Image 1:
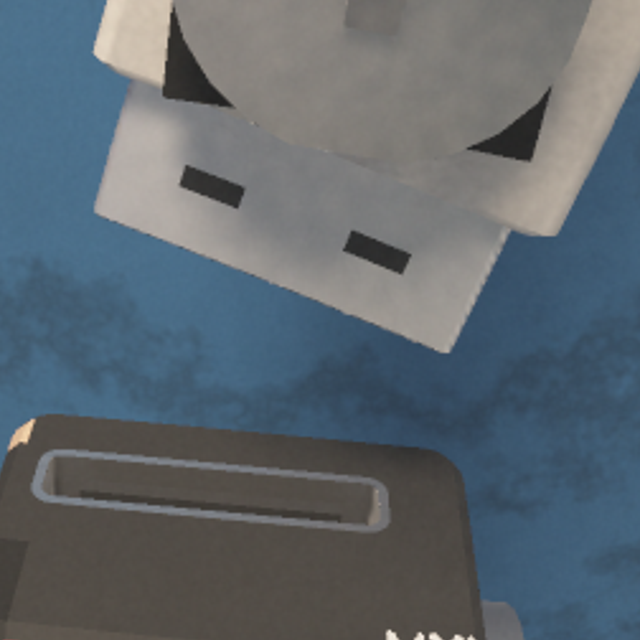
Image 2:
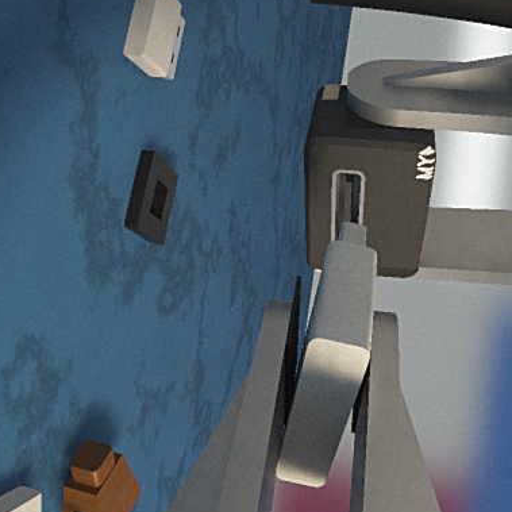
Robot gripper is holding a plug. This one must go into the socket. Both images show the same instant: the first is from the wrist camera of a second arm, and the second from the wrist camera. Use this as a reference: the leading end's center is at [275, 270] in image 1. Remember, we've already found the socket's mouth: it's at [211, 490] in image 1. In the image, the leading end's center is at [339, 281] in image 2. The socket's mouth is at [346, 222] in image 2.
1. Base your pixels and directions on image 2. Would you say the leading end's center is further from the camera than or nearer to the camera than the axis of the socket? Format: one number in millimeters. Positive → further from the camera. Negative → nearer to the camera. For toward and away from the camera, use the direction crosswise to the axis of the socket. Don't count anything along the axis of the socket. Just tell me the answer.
-3.5
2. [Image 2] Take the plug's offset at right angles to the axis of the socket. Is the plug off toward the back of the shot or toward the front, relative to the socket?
Toward the front
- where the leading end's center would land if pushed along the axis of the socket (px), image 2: [347, 211]
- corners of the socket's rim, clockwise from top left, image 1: [51, 454], [377, 485], [380, 526], [39, 494]
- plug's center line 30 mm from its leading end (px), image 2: [323, 386]
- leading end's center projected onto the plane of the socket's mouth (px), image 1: [252, 494]
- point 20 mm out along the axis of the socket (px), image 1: [227, 284]
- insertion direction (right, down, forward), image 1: [-0.07, 0.77, 0.63]
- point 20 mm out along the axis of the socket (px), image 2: [339, 287]
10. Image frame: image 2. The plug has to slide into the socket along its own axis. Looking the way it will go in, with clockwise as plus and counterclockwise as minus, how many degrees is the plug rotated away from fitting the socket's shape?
+10°
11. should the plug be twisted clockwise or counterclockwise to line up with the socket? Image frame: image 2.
counterclockwise
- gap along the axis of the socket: 21.6 mm
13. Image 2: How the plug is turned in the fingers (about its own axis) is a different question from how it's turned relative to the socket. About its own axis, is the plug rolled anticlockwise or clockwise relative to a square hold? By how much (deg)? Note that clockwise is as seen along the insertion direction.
clockwise, 7°
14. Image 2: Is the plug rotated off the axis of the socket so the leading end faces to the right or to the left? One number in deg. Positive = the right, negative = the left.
1
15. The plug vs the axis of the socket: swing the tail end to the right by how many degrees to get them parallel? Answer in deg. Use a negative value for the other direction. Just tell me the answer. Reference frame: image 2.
1
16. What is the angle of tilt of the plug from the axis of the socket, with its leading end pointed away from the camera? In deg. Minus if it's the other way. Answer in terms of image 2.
13
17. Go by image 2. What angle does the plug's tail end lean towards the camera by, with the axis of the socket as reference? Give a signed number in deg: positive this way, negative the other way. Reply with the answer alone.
13
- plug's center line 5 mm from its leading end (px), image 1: [298, 212]
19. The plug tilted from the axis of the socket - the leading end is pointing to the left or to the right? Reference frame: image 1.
left
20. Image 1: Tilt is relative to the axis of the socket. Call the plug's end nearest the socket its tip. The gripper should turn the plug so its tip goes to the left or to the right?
So the tip goes to the right.
